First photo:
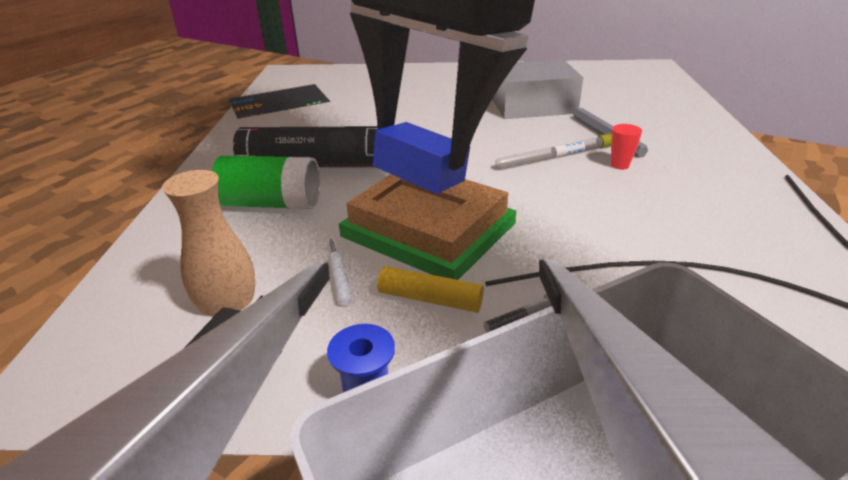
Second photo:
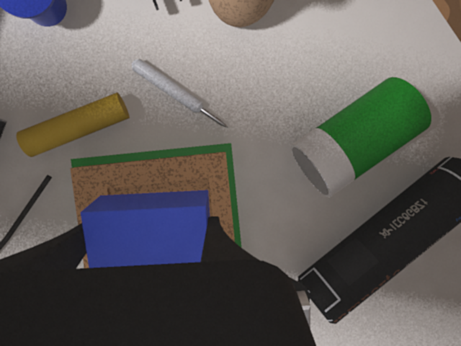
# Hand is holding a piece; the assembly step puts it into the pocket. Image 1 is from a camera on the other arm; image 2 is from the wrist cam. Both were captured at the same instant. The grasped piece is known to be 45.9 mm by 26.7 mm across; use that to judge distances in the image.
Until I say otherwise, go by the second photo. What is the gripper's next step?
Tilt the piece's tail end 3.2° right and 8.8° up in the image, pivoting on its leading end. Roll it 2.6° counterclockwise, as seen from its tail end. Then push it straight in.
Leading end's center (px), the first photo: (418, 173)
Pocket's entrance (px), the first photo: (418, 199)
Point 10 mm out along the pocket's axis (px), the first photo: (418, 184)
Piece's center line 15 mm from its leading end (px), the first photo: (421, 149)
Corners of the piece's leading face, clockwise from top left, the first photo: (372, 166), (402, 155), (464, 181), (436, 194)
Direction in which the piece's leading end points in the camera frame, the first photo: [-0.12, 0.86, 0.50]
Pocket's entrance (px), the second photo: (161, 213)
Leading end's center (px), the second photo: (157, 222)
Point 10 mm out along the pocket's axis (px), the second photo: (159, 217)
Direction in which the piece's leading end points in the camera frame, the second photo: [-0.02, -0.23, 0.97]
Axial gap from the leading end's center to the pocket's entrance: 16.7 mm
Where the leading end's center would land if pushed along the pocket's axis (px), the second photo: (162, 214)
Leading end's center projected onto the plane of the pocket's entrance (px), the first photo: (419, 199)
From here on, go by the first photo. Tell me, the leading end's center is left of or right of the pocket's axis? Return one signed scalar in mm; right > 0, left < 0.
0.4
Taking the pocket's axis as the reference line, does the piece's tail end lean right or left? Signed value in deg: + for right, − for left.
8.3
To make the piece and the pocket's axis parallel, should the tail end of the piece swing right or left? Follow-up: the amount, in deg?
8.3° left
